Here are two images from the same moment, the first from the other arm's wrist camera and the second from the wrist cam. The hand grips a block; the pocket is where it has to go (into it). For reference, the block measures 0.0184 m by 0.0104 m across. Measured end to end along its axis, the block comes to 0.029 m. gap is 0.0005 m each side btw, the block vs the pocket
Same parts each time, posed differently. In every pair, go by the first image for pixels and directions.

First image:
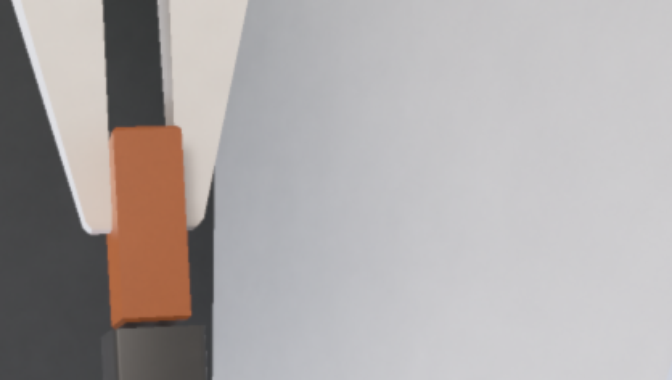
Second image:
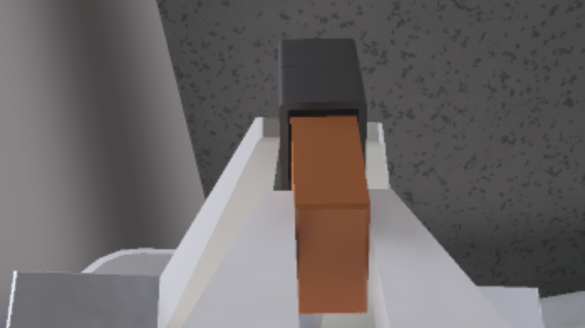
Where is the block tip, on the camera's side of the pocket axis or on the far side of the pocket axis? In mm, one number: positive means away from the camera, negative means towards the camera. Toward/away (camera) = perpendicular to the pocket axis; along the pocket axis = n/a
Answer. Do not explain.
0.0
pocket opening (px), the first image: [149, 331]
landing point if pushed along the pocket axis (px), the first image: [149, 331]
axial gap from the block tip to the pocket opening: 1.1 mm

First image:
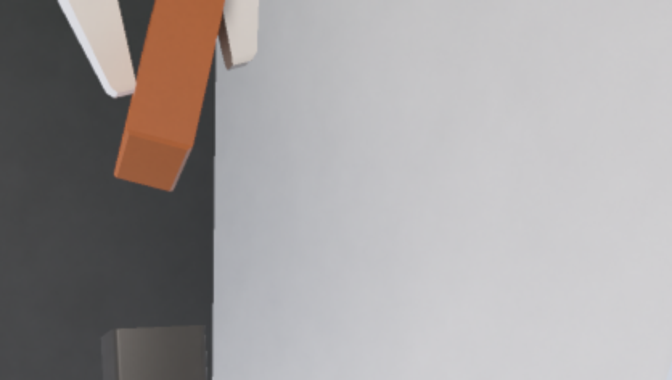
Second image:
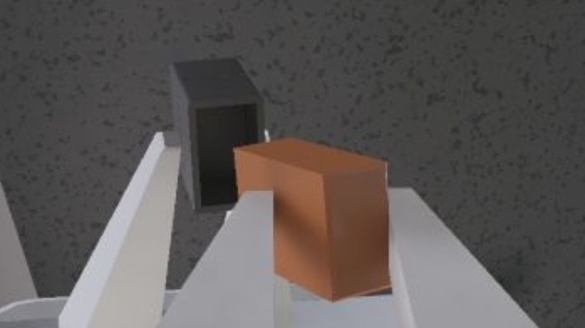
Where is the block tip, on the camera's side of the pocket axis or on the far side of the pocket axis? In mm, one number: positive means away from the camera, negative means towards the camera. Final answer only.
2.3
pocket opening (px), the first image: [149, 331]
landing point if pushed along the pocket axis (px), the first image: [159, 332]
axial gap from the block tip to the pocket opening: 26.7 mm

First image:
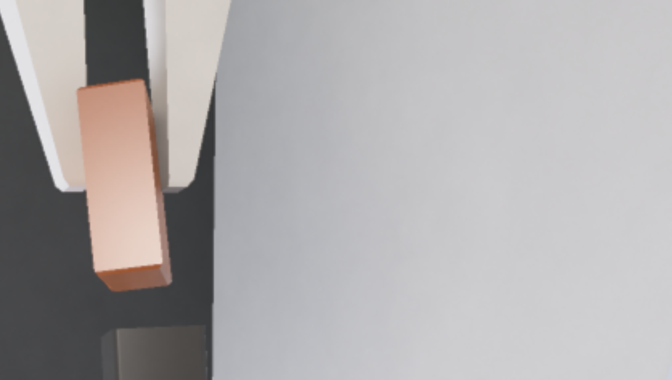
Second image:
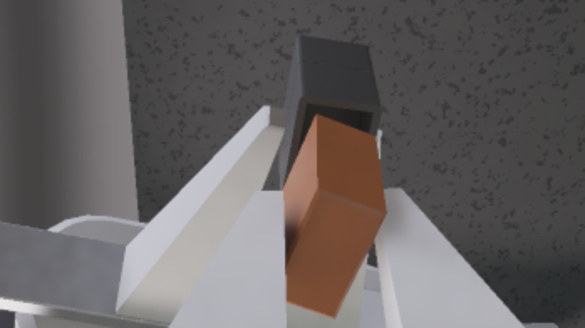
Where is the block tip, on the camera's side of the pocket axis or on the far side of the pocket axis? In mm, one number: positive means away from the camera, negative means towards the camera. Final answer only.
1.4
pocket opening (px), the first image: [149, 331]
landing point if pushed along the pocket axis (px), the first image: [138, 332]
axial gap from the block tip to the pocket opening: 8.3 mm

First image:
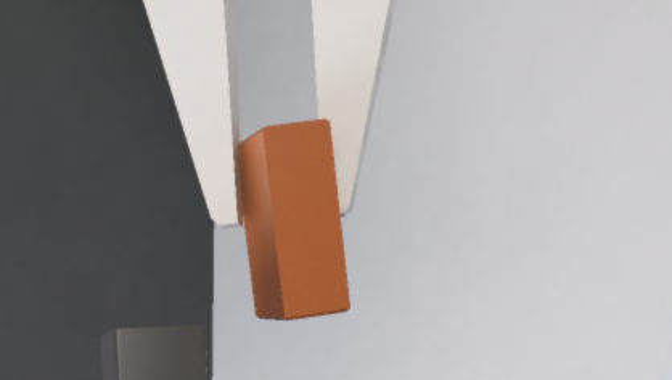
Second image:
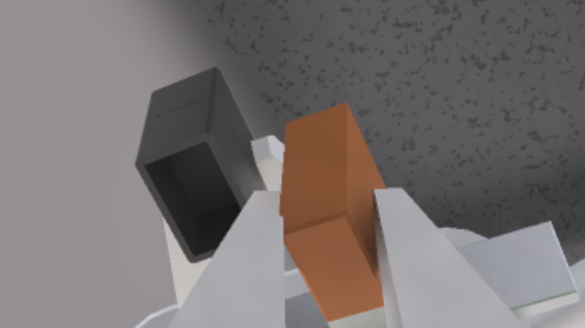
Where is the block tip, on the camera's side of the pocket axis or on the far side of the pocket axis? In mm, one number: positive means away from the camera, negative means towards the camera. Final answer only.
4.5
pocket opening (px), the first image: [149, 331]
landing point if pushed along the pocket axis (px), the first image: [301, 324]
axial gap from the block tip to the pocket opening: 1.4 mm

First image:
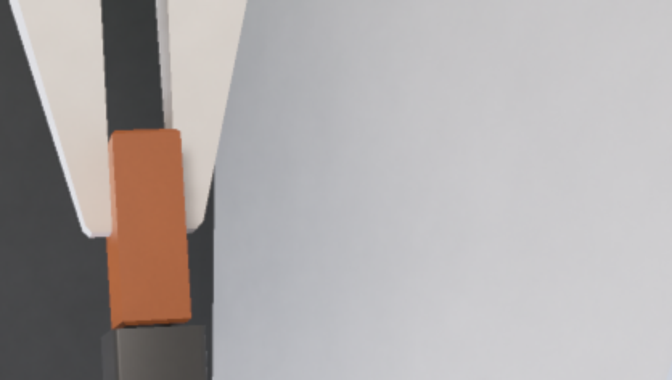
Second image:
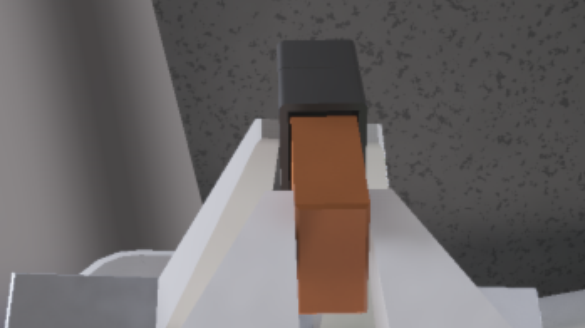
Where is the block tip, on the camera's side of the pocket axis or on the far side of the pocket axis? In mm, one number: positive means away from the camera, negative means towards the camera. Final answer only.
0.1
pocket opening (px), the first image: [149, 331]
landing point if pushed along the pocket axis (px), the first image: [149, 331]
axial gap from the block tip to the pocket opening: 0.6 mm

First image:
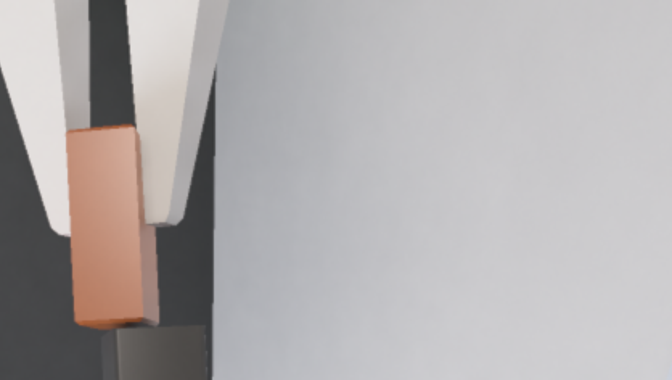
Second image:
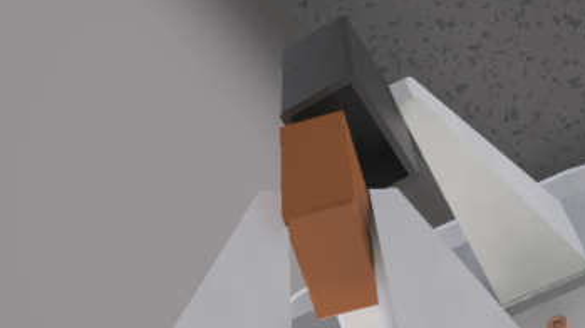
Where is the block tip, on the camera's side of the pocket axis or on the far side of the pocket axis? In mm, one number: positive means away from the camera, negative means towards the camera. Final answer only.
-1.0
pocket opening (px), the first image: [149, 331]
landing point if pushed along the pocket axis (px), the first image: [119, 333]
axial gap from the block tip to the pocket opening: 1.1 mm
